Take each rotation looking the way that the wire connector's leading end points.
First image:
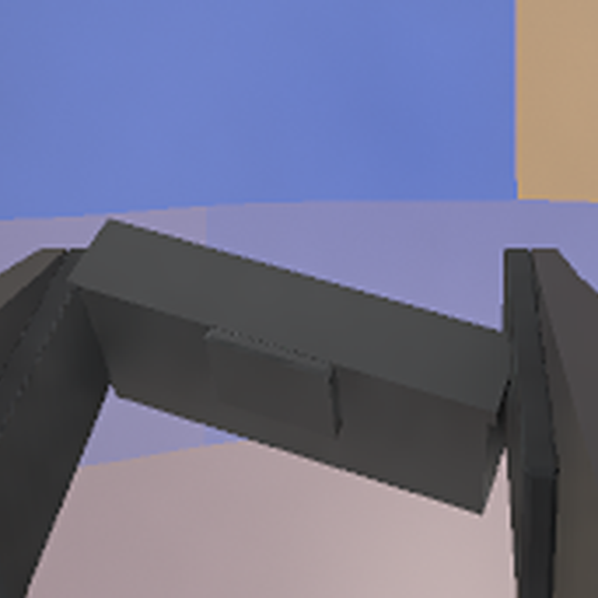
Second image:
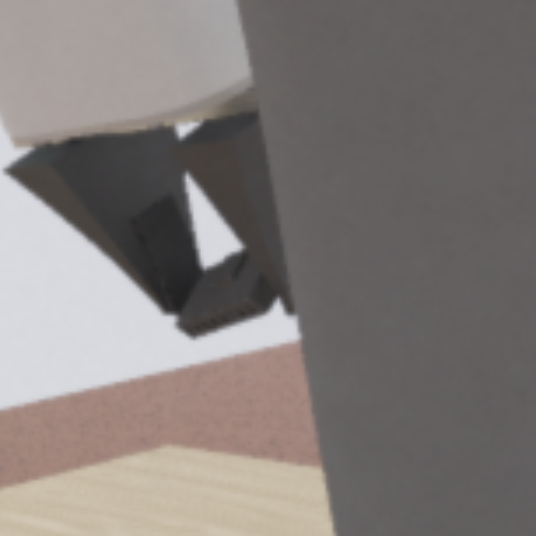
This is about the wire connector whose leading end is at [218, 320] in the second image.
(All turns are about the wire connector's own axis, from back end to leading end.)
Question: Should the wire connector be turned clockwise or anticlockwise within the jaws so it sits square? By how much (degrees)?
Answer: 19 deg anticlockwise
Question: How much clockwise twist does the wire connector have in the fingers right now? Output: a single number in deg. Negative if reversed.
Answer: 19
